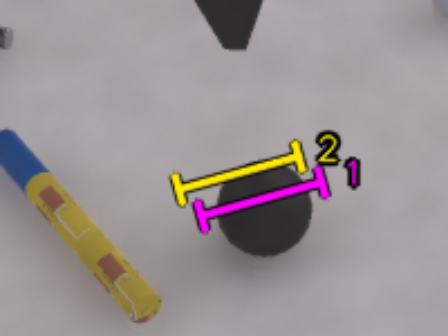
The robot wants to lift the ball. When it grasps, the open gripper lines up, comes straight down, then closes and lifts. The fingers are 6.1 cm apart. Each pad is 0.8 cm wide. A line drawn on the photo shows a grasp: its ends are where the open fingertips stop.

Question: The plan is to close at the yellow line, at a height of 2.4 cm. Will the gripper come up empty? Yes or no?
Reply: Yes
